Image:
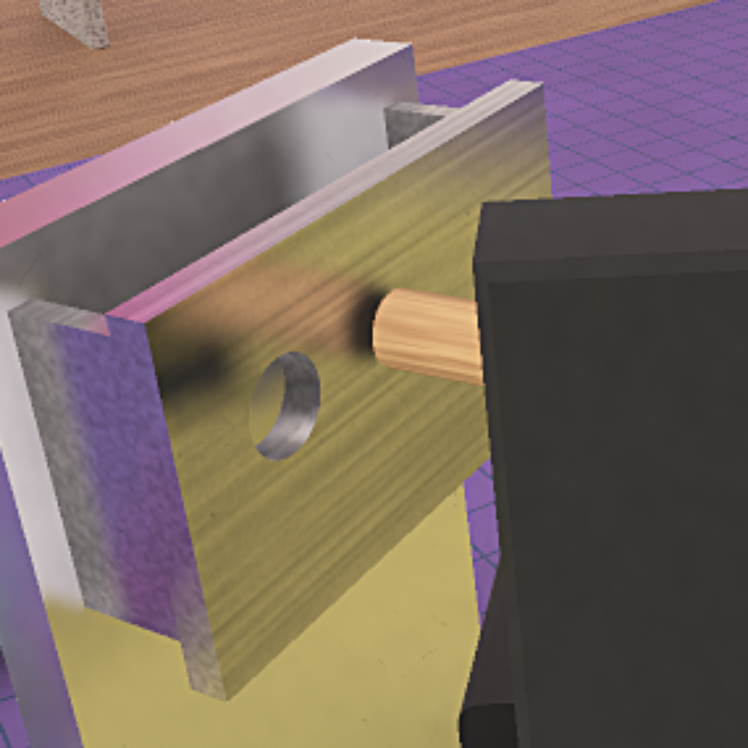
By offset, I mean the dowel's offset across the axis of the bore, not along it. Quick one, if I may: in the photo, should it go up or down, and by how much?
Down, 9.9 mm

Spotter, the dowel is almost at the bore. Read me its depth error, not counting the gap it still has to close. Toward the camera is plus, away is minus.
-12.8 mm

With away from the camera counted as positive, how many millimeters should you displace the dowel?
-12.8 mm
